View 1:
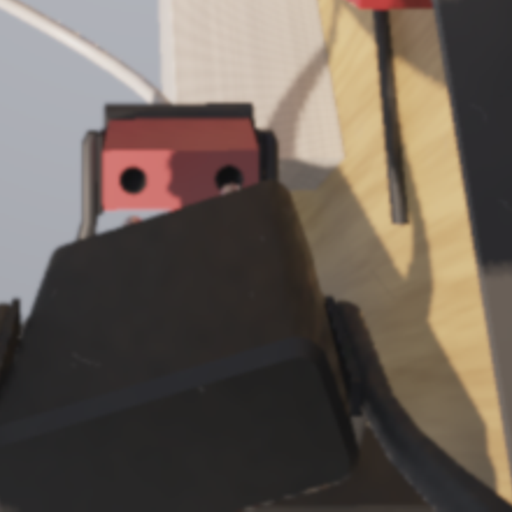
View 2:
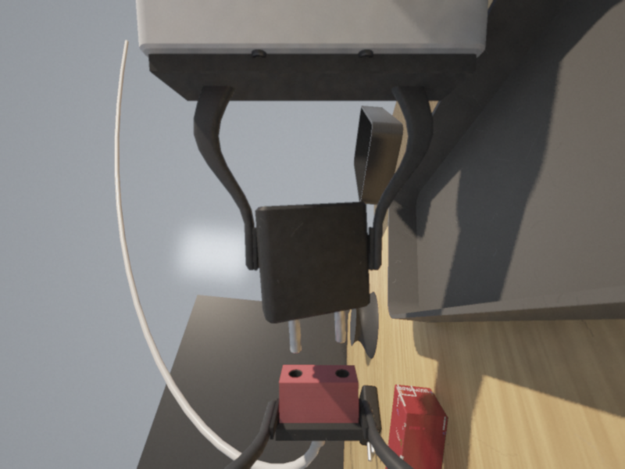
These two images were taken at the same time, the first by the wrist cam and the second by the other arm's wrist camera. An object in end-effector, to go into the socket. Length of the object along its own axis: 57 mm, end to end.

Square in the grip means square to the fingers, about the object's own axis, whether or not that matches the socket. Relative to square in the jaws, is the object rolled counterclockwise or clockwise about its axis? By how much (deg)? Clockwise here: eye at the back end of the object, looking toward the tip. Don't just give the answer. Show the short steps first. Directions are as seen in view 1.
Across its tip, its midline runs from (123, 229) to (243, 191)
Square in the fingers, that would run from (119, 209) to (246, 211)
So it's rolled about 18° counterclockwise
Final answer: Counterclockwise, 18°

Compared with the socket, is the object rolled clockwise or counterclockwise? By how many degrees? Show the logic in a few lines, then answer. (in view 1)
Across its tip, its midline runs from (123, 229) to (243, 191)
Matched to the socket, that would run from (119, 209) to (246, 211)
So it's rolled about 18° counterclockwise
Final answer: Counterclockwise, 18°

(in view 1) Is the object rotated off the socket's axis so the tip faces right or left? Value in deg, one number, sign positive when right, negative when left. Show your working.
Tip at (182, 210)
50 mm back along its center line: (169, 418)
If it were straight, that would be at (192, 416)
The difference has a component of 23.2 px left
At about 8.41 px/mm, that's 23.2 / 8.41 = 2.8 mm
Its back end leans asin(2.8 / 50) = 3° that way, so its tip points right
Final answer: 3

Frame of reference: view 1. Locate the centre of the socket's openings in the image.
(181, 180)

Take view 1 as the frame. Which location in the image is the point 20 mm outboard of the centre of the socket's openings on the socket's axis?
(183, 232)

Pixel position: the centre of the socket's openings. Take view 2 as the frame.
(318, 373)

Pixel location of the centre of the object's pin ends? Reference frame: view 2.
(319, 345)

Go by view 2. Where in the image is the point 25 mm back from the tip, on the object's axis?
(315, 284)

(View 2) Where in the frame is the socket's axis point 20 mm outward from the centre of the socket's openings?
(318, 325)

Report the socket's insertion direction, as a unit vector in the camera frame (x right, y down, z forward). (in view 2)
[0.00, 1.00, 0.08]

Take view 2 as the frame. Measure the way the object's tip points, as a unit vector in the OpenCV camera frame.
[0.06, 0.99, 0.09]

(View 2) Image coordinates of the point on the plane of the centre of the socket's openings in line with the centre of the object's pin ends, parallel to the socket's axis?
(319, 373)

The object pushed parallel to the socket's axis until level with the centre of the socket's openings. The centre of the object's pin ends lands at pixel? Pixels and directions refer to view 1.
(181, 181)

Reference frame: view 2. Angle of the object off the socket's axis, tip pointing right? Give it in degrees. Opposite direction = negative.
3

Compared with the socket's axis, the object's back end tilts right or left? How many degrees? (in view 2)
Left, 3°
